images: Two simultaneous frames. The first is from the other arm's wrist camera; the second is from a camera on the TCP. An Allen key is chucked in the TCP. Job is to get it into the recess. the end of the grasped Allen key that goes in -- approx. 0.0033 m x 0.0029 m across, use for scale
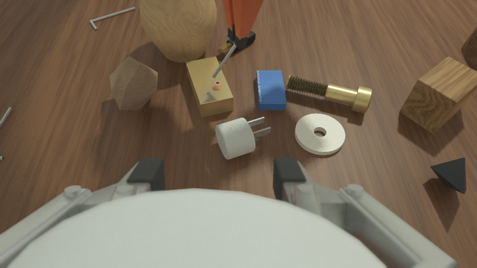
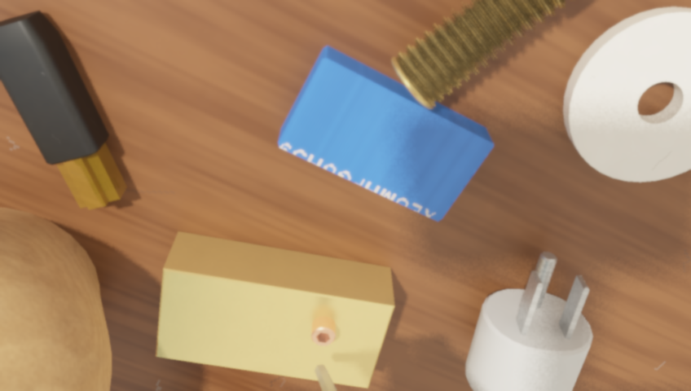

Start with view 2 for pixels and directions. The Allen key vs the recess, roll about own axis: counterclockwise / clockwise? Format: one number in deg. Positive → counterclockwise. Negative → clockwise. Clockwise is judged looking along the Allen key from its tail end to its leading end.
12

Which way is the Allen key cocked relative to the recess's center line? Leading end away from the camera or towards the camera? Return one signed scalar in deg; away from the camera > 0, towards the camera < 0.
33

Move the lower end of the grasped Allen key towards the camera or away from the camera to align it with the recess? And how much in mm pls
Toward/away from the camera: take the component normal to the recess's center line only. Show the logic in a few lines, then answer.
View 2: leading end at (320, 369), recess at (323, 337)
View 1: leading end at (213, 77), recess at (217, 82)
Let g be the gap along the axis, d the offset away from view 2's camera, and s the offset to the right in view 2
s ≈ -0.4 mm
In view 2 it looks 8.5 mm out along the axis: 0.67 g + 0.74 d = 8.5
In view 1 it looks 5.4 mm out along the axis: 0.74 g - 0.26 d - 0.63 s = 5.4
Solving: g = 8.3 mm, d = 3.9 mm
So: 3.9 mm towards

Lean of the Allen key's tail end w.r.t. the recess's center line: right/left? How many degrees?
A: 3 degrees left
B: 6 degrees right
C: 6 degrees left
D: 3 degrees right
B
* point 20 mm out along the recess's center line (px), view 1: (216, 66)
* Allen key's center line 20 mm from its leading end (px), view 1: (224, 61)
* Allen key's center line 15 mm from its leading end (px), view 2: (326, 383)
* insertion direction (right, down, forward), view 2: [0.00, -0.50, 0.87]
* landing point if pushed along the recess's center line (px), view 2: (321, 347)
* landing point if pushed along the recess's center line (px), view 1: (213, 83)

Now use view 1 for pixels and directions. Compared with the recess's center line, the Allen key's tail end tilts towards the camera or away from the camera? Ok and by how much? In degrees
7 degrees away
